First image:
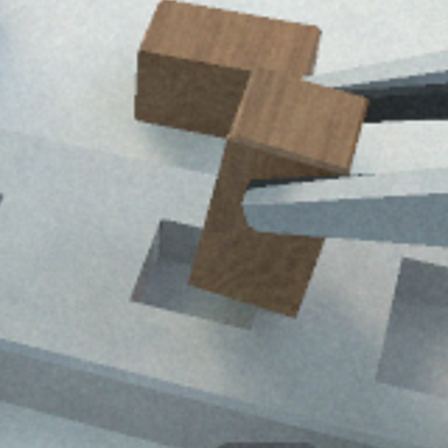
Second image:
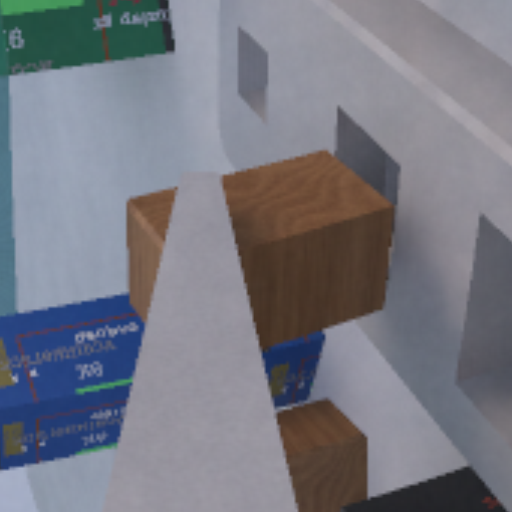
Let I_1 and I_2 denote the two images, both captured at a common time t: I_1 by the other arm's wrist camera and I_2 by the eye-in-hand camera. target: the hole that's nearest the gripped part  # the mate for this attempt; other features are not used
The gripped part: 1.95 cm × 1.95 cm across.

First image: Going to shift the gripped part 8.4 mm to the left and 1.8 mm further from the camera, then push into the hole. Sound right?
Not yet. Tilt the gripped part's rear end 6° to the left, pivoting on its leading end. Then make that move, and guide it straight in.
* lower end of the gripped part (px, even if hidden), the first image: (252, 266)
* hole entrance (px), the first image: (204, 272)
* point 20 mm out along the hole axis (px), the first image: (214, 192)
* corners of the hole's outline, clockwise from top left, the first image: (161, 218), (277, 245), (250, 330), (128, 300)
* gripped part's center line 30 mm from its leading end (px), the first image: (291, 143)
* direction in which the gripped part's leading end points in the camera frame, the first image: [-0.10, 0.67, 0.73]
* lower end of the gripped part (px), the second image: (358, 227)
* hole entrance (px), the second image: (363, 192)
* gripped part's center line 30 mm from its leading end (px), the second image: (189, 276)
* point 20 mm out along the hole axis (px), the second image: (252, 215)
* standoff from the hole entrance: 5.2 mm
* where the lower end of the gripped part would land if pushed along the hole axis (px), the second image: (386, 220)
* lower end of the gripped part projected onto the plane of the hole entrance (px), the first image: (249, 285)
